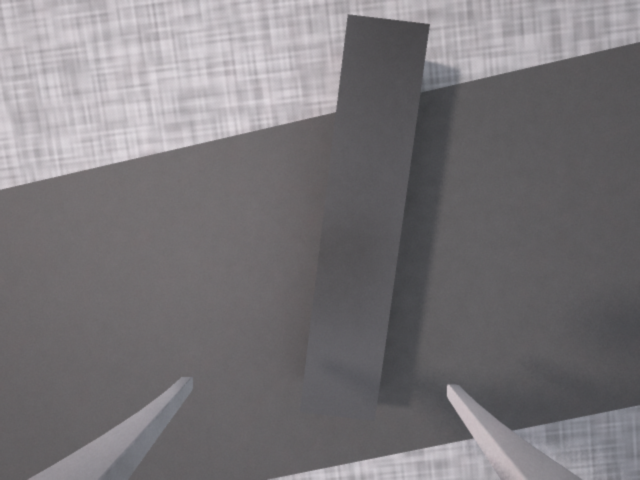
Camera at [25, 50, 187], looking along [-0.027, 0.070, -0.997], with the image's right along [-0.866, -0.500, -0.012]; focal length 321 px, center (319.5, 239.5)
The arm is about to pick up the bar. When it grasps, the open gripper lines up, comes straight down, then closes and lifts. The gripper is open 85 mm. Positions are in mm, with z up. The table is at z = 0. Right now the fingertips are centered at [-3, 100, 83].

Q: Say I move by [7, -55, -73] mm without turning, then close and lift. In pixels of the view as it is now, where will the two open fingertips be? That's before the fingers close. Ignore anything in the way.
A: [282, 225] and [437, 228]

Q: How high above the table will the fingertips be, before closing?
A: 10 mm

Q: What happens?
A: It's held firmly, and lifts cleanly.

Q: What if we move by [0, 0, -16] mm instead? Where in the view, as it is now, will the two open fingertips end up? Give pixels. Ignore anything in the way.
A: [210, 360] and [430, 367]

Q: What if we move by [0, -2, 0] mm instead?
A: [195, 378] and [449, 386]

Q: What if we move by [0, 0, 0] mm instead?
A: [194, 383] and [448, 390]

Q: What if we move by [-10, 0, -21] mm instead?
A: [236, 368] and [448, 374]
